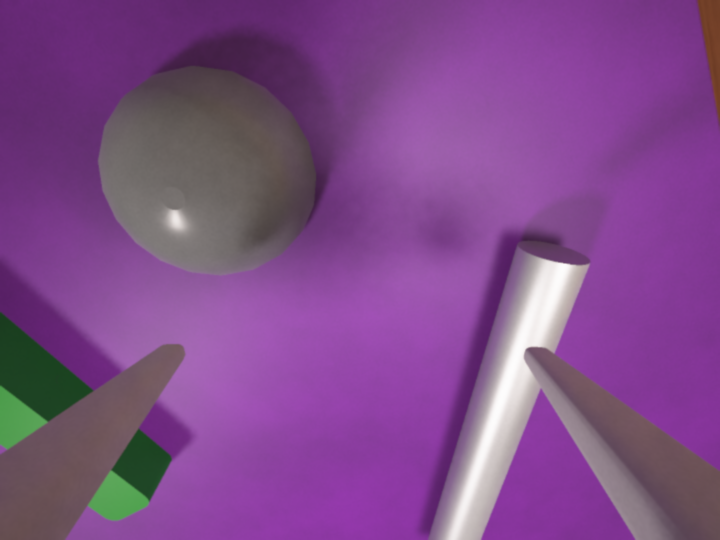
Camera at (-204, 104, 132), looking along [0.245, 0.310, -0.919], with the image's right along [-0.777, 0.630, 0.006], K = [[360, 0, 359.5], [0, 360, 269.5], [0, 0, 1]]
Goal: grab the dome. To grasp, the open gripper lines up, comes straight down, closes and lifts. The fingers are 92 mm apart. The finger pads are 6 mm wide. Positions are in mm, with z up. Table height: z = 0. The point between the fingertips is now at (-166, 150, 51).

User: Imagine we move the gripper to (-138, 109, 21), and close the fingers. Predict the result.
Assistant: A finger catches its edge, and pushes it aside.

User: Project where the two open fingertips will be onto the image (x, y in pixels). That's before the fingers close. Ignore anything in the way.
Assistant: (74, 263) and (351, 266)

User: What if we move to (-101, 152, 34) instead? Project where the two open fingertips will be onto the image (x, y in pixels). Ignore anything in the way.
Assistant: (93, 421) and (347, 423)

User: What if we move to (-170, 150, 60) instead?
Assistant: (182, 365) and (552, 367)

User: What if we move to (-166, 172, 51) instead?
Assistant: (246, 401) and (561, 403)
